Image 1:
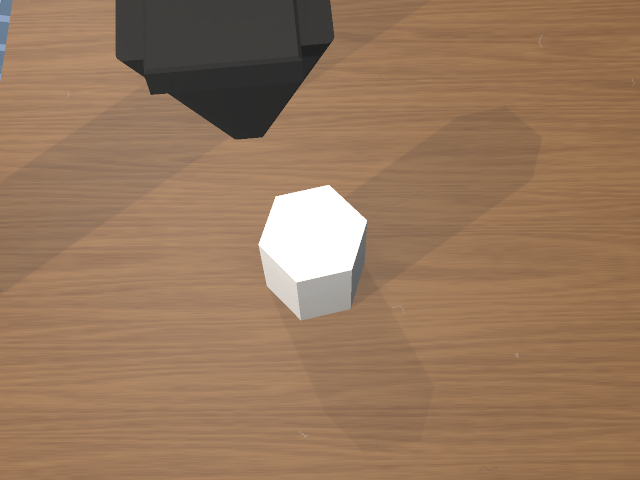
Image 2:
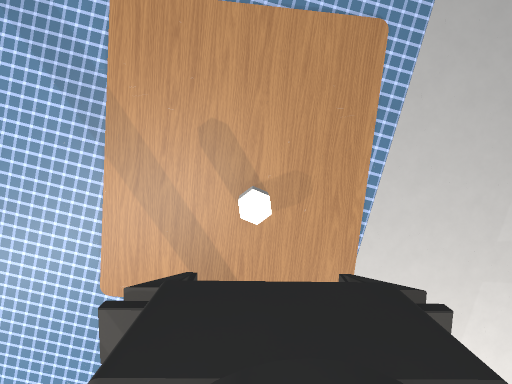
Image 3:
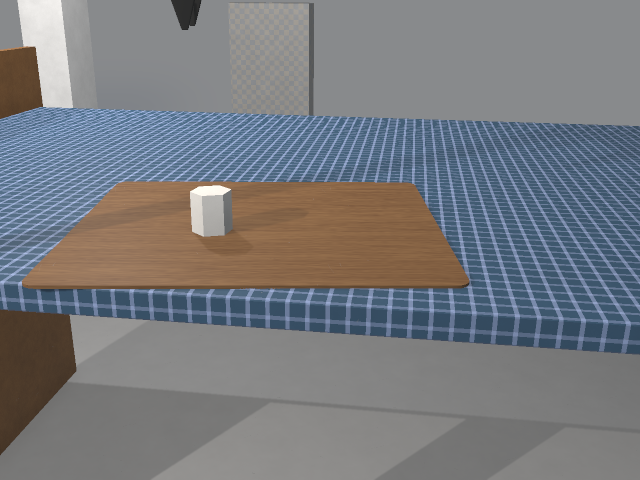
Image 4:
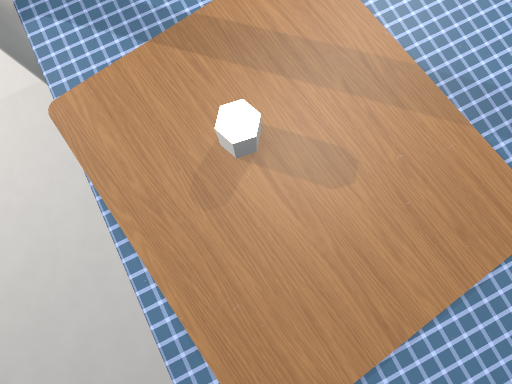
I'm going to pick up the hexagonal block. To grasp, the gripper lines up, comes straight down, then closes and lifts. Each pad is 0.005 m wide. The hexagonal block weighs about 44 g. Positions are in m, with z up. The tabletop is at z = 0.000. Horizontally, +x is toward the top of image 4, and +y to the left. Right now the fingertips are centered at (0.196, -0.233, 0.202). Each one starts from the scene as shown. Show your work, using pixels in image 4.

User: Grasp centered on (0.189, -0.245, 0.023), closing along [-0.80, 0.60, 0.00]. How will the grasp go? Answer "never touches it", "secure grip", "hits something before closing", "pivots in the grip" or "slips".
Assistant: Open fingertips: (212, 163) and (263, 99)
Their height above the table: 0.023 m
Way in: clear.
The fingers overlap it by 0.020 m from their tips.
Width at the pads: 0.036 m
Once gripped, the pads press on it about 5° from head-on.
Weight: about 44 g
Center of mass: (239, 130), 0.000 m horizontally from the middle of where it's gripped
The pads can hold that.
Answer: secure grip

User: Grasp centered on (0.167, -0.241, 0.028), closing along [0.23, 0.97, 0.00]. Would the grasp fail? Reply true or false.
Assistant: Open fingertips: (190, 142) and (275, 161)
Their height above the table: 0.028 m
Way in: clear.
The fingers overlap it by 0.015 m from their tips.
They only catch its edge, so the first finger pushes it aside.
Answer: true

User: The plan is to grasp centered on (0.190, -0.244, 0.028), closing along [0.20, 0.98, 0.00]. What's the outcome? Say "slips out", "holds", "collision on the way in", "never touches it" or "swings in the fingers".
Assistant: Open fingertips: (194, 119) and (278, 135)
Their height above the table: 0.028 m
Way in: clear.
The fingers overlap it by 0.015 m from their tips.
Width at the pads: 0.035 m
Once gripped, the pads press on it head-on.
Weight: about 44 g
Center of mass: (239, 130), 0.000 m horizontally from the middle of where it's gripped
The pads can hold that.
Answer: holds
